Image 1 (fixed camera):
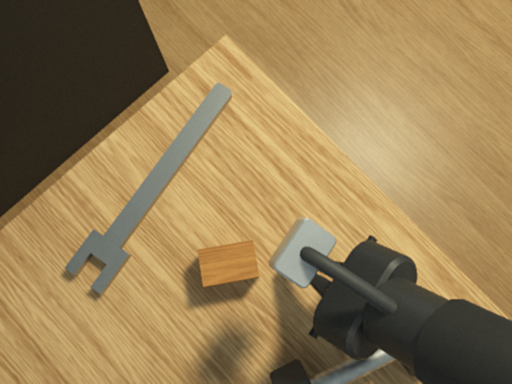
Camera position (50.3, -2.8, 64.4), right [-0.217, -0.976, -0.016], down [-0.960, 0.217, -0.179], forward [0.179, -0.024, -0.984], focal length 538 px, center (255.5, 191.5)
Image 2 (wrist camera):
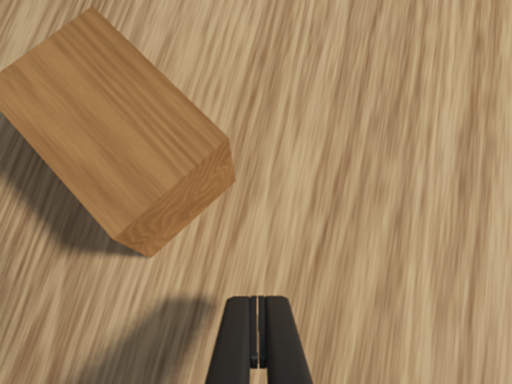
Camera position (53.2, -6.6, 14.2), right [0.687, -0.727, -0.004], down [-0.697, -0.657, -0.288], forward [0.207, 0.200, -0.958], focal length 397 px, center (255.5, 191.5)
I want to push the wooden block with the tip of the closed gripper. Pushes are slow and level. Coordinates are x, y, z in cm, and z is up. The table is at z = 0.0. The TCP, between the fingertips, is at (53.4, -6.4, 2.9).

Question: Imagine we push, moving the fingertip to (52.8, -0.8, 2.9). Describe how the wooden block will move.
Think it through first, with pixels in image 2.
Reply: The push goes from (257, 300) to (108, 181).
In image 2, it goes mostly left.
The center of mass is at (123, 139). Projected to the push's height, it's at (113, 127).
The push's line passes below the center of mass.
Pushing left, below the center of mass, turns it clockwise.
Answer: It slides, and turns clockwise by about 20° (seen from above).

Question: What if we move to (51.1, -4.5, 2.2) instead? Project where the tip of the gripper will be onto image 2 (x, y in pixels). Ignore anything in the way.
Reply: (157, 314)

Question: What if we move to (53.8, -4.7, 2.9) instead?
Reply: (225, 248)
